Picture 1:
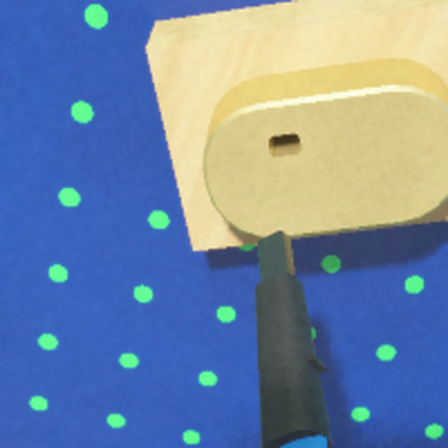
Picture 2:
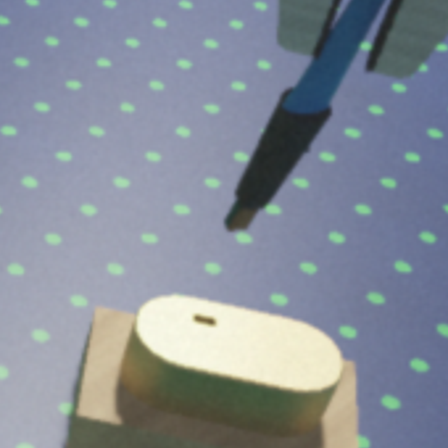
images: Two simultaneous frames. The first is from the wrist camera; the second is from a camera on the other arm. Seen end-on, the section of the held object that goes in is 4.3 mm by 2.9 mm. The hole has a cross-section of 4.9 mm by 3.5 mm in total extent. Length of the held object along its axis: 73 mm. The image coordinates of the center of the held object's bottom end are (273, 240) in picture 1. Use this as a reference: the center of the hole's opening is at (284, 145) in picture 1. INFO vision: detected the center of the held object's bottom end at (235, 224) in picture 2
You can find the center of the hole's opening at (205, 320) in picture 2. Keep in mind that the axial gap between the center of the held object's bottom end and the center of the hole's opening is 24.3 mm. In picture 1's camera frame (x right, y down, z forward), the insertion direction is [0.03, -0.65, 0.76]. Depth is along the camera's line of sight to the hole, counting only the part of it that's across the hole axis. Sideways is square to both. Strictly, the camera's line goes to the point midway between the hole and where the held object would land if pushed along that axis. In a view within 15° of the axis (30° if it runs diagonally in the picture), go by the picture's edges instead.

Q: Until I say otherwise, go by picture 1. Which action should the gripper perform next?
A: Tilt the held object's rear end 8 degrees left and 18 degrees closer to the camera, pivoting on its tip. Twist it 24 degrees clockwise, as seen from its rear end. Move the held object 1 mm right and 3 mm closer to the camera. Then slide it straight in.
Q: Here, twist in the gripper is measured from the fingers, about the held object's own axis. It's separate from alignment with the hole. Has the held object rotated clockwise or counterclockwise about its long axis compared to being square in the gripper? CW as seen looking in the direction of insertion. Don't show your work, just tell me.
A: counterclockwise
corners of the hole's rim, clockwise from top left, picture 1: (267, 136), (299, 132), (302, 153), (270, 158)
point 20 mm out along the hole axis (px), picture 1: (281, 206)
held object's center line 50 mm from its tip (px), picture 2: (348, 32)
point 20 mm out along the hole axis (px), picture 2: (236, 237)
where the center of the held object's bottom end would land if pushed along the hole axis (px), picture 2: (197, 327)
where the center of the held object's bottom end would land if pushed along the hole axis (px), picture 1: (278, 163)
